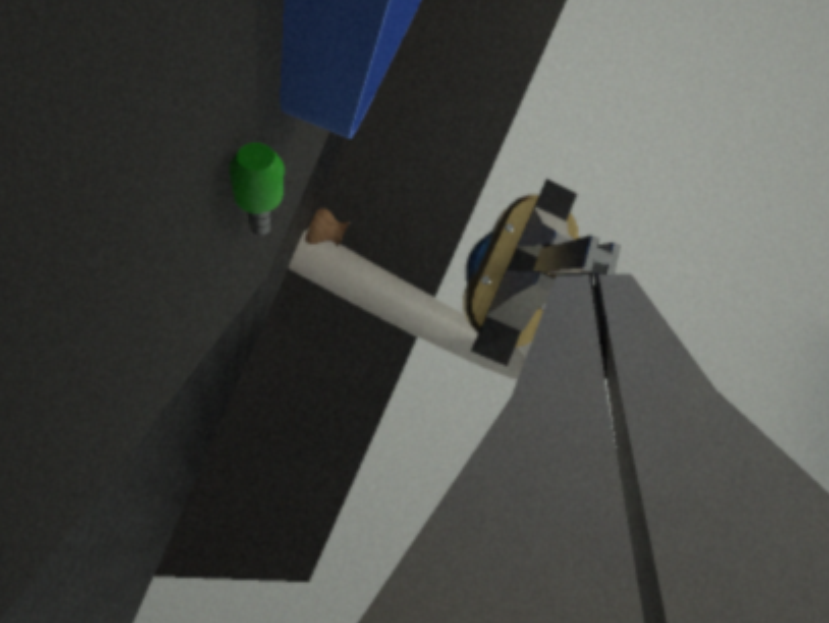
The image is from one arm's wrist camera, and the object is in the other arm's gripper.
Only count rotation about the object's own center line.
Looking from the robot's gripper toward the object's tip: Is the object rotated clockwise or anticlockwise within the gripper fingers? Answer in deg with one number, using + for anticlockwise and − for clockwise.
-7
